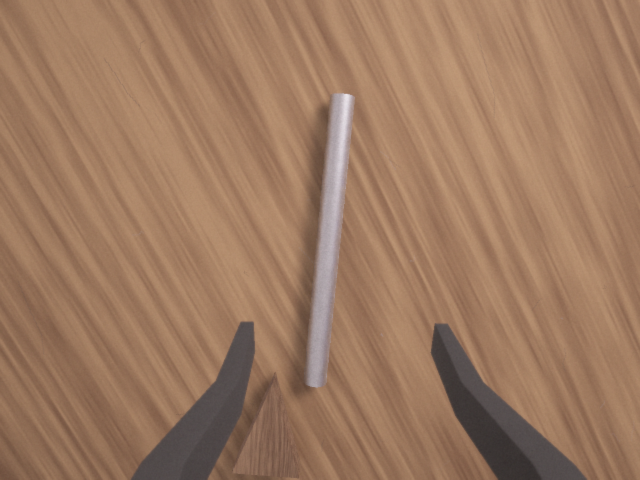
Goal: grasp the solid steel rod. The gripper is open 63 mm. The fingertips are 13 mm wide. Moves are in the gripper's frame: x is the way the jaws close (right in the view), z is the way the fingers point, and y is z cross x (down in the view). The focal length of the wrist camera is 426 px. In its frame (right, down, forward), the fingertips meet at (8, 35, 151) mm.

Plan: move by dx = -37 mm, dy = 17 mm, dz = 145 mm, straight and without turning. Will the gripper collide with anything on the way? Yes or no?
Yes

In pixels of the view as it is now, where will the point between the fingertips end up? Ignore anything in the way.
(276, 232)

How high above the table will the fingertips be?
7 mm
